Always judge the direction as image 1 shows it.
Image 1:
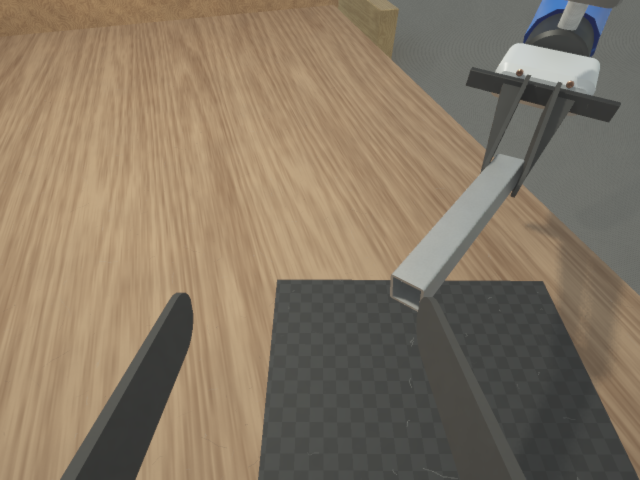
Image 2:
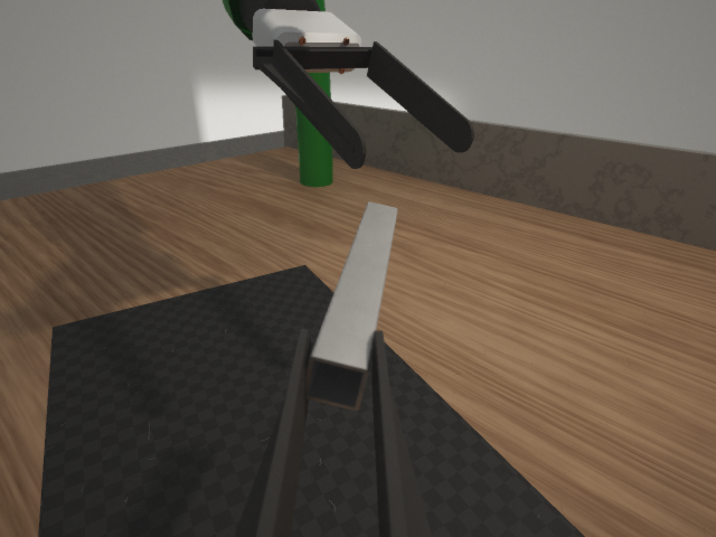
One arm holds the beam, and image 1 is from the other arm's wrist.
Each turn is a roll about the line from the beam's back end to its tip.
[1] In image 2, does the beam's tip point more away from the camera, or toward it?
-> away
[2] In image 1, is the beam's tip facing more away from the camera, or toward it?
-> toward
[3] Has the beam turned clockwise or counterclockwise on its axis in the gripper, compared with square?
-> counterclockwise
